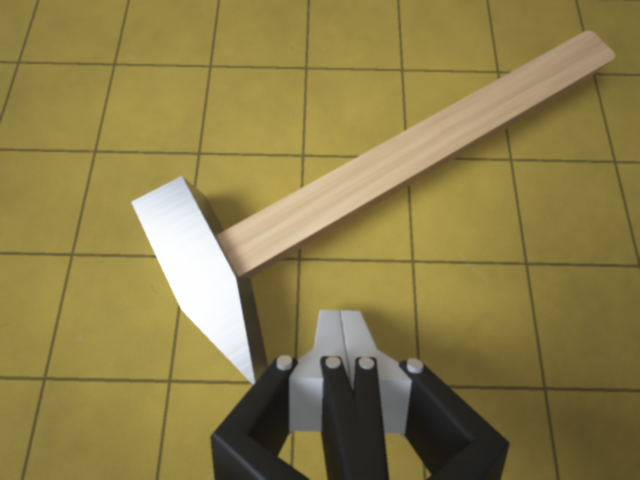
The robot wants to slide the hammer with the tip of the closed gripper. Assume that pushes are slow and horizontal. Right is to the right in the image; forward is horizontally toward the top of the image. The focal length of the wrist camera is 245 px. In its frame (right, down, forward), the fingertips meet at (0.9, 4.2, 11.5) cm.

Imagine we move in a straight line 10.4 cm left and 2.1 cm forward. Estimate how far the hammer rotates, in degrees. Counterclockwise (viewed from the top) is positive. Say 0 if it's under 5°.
-72

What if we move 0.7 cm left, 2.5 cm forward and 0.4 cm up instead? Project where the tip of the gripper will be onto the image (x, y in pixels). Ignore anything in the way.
(323, 275)

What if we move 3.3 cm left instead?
(269, 329)
